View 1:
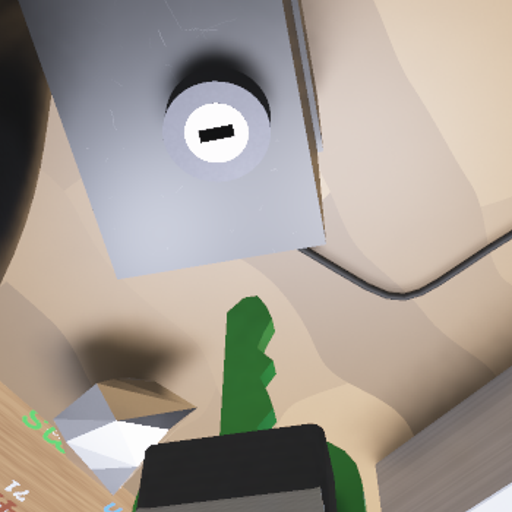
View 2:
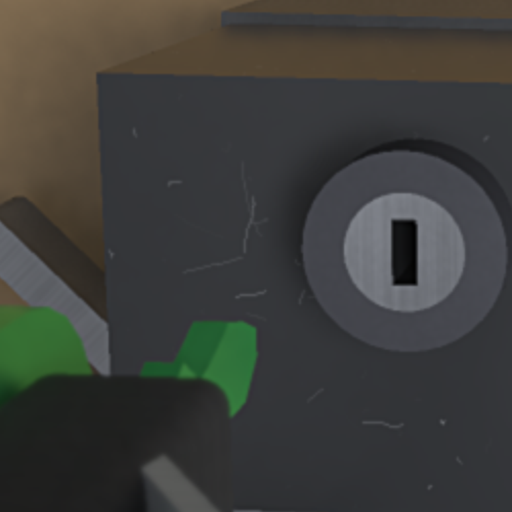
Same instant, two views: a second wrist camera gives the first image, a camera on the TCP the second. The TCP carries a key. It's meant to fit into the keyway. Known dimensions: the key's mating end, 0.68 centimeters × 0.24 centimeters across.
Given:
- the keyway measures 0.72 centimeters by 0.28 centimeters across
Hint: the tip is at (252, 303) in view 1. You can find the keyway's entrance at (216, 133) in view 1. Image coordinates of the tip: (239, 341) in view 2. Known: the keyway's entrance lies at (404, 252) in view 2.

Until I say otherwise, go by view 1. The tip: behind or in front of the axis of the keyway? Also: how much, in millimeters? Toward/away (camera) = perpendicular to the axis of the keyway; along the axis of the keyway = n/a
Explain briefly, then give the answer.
View 1: tip at (252, 303), keyway at (216, 133)
View 2: tip at (239, 341), keyway at (404, 252)
Let g be the gap along the axis, d the offset away from view 1's camera, and s the offset to the right in view 1
s ≈ 7.9 mm
In view 1 it looks 23.7 mm out along the axis: 0.43 g + 0.9 d - 0.04 s = 23.7
In view 2 it looks 12.3 mm out along the axis: 0.31 g - 0.39 d - 0.87 s = 12.3
Solving: g = 59.6 mm, d = -1.8 mm
Answer: in front, 1.8 mm
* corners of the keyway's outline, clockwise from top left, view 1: (197, 130), (232, 123), (235, 136), (200, 143)
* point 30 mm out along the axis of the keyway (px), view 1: (208, 208)
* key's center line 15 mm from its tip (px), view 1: (250, 368)
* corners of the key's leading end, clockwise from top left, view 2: (222, 327), (255, 328), (256, 356), (223, 355)
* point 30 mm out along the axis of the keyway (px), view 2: (335, 332)
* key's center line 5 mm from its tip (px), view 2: (217, 362)
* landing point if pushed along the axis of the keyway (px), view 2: (408, 177)
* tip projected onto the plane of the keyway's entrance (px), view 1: (256, 128)
